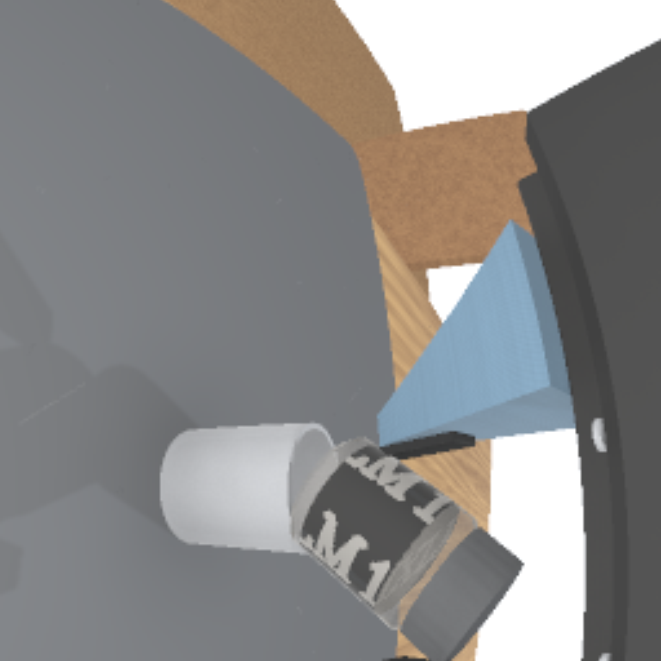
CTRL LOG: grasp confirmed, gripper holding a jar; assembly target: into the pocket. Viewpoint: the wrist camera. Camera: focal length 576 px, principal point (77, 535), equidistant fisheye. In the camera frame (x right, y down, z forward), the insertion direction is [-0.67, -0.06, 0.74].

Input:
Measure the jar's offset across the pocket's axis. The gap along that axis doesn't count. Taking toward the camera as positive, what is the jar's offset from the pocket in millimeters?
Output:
11 mm

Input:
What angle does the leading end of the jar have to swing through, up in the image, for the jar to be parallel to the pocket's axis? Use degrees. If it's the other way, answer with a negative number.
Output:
-32

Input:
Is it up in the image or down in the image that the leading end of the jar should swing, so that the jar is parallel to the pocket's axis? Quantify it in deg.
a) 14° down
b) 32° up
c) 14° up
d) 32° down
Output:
d

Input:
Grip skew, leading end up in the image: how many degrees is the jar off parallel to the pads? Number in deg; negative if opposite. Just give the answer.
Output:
38

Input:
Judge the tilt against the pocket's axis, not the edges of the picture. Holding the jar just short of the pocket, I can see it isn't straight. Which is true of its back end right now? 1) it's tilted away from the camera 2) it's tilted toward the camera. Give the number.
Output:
2

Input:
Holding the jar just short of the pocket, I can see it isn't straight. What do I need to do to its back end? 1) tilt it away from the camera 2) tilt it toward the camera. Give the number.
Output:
1
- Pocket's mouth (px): (316, 488)
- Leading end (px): (328, 487)
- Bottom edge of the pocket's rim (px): (315, 548)
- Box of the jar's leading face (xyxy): [290, 440, 362, 532]
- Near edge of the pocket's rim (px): (290, 488)
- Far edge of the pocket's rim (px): (338, 489)
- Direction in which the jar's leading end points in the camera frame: [-0.51, -0.59, 0.63]
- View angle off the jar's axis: 66°
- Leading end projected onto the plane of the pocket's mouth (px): (298, 487)
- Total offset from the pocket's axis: 11 mm
